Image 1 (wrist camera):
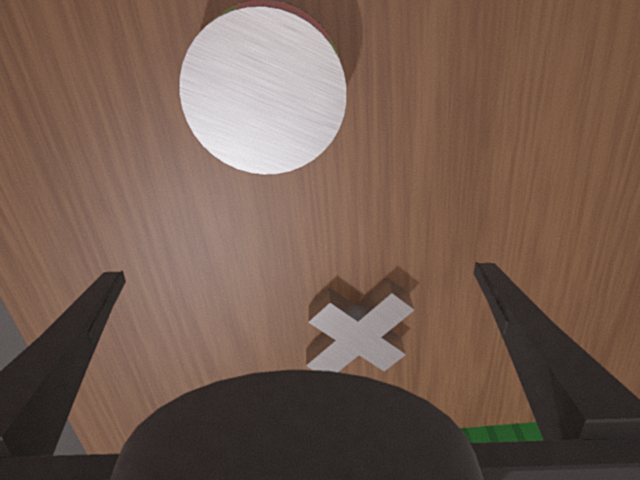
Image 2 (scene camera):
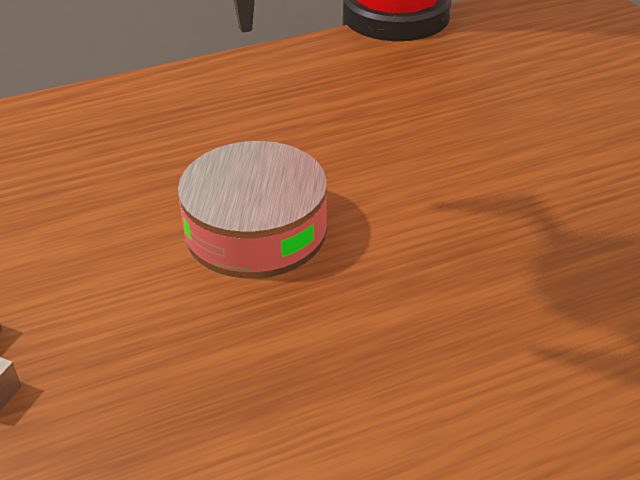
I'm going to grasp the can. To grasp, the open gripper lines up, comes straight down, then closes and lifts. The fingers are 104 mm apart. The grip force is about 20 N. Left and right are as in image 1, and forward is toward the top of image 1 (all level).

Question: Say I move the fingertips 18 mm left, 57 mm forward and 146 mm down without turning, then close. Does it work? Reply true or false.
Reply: false

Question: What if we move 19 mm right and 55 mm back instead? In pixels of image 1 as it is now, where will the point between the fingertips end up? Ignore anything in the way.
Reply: (357, 397)

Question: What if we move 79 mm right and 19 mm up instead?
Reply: (596, 308)

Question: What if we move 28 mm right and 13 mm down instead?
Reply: (388, 246)

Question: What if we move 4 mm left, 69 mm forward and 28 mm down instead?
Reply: (282, 6)

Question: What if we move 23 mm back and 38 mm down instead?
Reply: (302, 262)

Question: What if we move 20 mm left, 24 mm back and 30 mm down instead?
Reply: (249, 277)

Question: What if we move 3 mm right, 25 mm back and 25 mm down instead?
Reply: (309, 287)

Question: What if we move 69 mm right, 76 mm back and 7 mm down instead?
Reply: (479, 415)
